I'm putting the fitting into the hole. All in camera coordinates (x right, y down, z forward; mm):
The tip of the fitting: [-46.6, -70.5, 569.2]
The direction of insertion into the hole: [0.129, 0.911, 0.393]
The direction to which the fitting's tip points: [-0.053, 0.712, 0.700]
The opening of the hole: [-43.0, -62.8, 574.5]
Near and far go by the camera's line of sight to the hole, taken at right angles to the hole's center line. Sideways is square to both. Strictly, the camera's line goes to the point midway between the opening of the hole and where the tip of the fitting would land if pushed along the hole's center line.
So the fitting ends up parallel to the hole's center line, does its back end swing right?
no

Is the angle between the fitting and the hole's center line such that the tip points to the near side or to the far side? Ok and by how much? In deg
far side, 22.4 deg

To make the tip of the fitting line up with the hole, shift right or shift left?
right

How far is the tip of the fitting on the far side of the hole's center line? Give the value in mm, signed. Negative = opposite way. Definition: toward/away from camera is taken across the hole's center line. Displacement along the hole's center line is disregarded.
-2
